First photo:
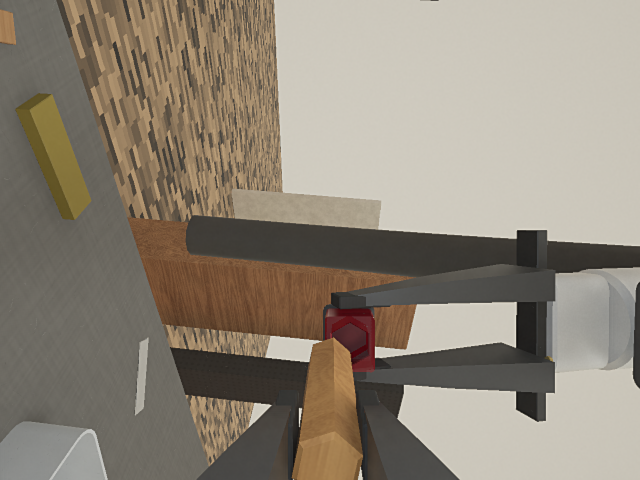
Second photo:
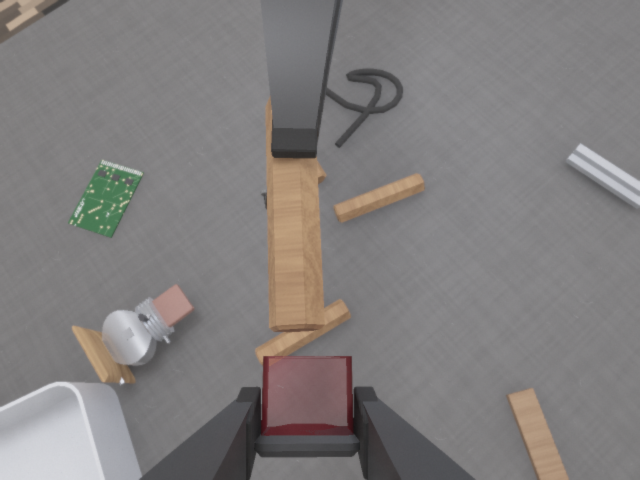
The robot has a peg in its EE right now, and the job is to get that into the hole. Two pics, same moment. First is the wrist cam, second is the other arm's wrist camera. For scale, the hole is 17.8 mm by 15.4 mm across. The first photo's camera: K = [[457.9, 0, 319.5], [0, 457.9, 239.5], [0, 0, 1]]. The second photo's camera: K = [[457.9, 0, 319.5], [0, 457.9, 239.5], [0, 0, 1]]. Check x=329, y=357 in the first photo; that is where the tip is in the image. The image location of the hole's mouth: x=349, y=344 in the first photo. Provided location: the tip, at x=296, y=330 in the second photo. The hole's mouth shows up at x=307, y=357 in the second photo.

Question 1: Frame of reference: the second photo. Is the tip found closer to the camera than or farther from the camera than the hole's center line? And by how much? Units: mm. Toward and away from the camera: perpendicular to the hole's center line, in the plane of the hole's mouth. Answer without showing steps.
Farther, 8.5 mm
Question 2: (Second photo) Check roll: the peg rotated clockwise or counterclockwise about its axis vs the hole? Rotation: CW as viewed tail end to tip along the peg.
Clockwise
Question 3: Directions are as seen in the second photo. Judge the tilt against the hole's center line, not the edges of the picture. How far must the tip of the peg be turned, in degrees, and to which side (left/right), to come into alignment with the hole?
3 degrees, left
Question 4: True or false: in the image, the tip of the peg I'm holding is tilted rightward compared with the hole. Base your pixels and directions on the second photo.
True
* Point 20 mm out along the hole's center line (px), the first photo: x=351, y=357
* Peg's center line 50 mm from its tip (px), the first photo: x=328, y=413
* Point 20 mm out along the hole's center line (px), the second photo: x=308, y=286
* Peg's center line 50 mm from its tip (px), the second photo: x=291, y=177
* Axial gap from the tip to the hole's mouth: 8.1 mm
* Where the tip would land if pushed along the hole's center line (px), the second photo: x=296, y=358
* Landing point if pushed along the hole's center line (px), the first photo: x=329, y=352
